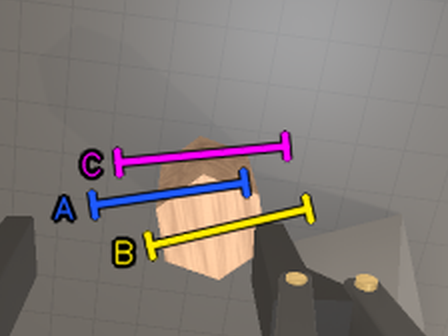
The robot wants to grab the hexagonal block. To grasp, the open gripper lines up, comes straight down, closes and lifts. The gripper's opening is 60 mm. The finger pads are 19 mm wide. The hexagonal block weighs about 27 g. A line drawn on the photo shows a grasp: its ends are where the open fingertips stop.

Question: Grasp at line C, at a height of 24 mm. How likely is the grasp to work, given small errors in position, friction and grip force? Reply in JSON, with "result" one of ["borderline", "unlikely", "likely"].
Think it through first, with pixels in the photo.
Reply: Open fingertips: (118, 162) and (286, 146)
Way in: clear.
The fingers overlap it by 18 mm from their tips.
They meet a corner or a slope.
That's too steep for friction to hold.
Answer: {"result": "unlikely"}
